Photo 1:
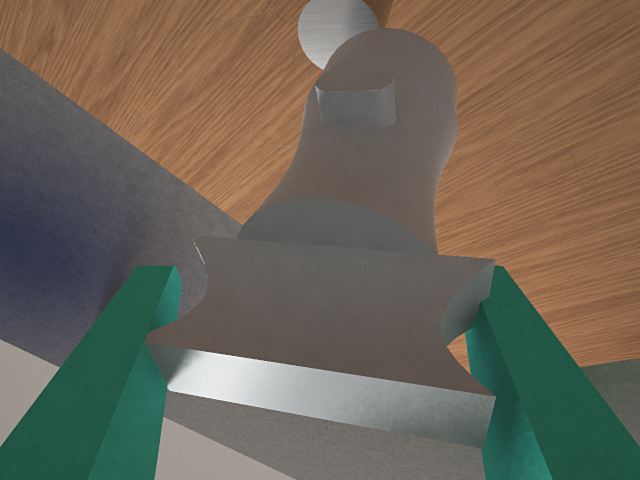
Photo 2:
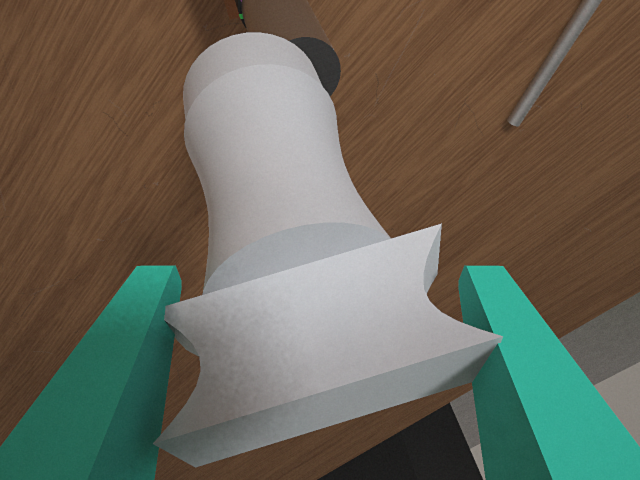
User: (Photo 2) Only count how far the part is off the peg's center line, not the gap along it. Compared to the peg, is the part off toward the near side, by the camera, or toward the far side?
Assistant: Toward the near side, 9 mm.
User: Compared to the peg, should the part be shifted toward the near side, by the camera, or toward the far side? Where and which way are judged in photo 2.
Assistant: Toward the far side, 9 mm.
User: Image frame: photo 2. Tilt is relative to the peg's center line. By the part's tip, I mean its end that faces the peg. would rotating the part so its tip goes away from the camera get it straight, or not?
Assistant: yes
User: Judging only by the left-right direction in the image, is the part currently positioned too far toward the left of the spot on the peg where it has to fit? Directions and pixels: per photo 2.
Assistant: Yes
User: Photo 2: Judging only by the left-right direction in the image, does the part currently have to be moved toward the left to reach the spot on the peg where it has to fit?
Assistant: No
